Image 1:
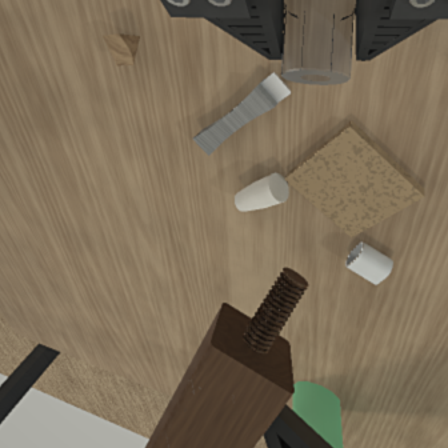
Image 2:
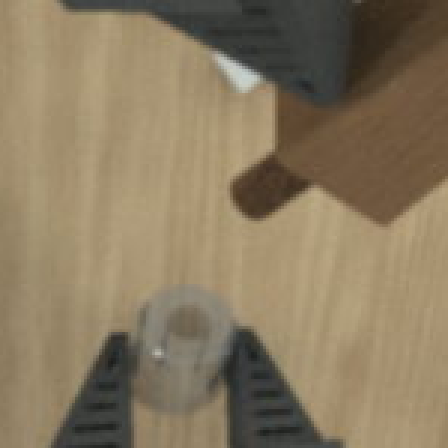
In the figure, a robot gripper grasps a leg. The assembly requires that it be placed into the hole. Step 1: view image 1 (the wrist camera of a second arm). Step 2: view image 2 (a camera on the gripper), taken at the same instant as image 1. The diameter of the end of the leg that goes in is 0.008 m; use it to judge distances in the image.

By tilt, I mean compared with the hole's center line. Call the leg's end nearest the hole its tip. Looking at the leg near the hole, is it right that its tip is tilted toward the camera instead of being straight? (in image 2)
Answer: Yes
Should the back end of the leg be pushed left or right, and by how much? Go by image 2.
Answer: Left, 29°
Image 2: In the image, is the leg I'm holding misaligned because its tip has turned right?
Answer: No
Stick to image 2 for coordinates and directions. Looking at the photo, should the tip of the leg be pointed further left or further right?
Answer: It should be pointed further right.
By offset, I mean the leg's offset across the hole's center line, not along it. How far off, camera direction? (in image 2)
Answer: 6.4 mm too close to the camera.
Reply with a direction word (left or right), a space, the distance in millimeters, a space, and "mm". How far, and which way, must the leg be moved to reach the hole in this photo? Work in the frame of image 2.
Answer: left 3.9 mm
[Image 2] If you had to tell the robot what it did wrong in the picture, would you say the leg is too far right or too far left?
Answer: I'd say it's too far right.
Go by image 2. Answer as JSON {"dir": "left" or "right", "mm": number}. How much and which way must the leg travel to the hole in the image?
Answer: {"dir": "left", "mm": 3.9}
